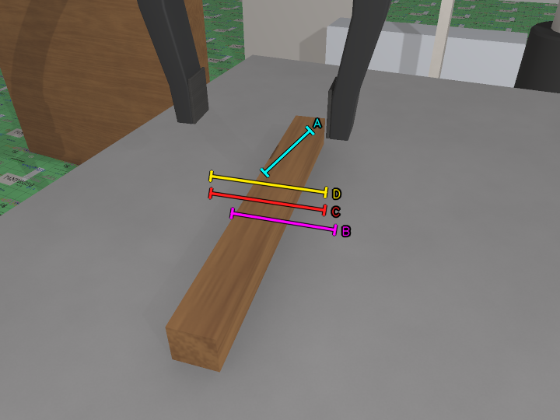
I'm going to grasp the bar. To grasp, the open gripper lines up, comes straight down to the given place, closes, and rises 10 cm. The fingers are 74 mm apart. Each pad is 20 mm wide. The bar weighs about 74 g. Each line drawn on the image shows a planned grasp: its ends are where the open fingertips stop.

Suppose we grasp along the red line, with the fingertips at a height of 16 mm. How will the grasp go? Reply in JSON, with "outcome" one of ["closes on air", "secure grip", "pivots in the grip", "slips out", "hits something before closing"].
{"outcome": "secure grip"}
